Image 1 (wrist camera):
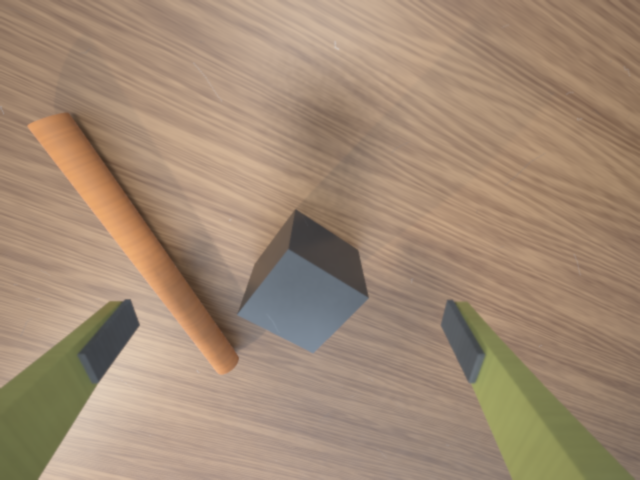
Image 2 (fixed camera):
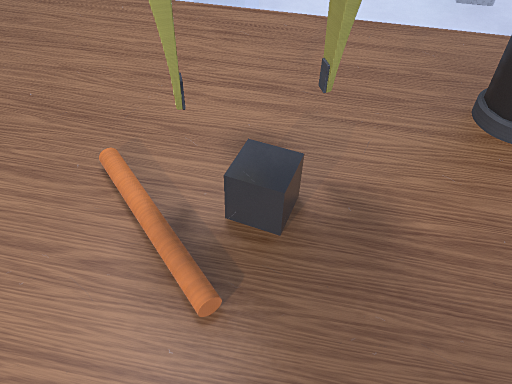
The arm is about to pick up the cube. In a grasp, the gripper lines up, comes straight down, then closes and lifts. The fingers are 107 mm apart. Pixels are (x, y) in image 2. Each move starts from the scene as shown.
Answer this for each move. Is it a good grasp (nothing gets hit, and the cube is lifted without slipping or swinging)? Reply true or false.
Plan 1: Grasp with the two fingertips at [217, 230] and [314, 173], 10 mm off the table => true
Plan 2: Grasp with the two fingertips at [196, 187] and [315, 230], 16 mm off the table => true
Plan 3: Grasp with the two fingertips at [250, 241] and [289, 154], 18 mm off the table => true
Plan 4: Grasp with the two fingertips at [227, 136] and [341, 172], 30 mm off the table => false
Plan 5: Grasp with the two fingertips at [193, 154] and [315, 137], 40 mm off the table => false
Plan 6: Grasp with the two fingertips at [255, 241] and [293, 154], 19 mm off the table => true
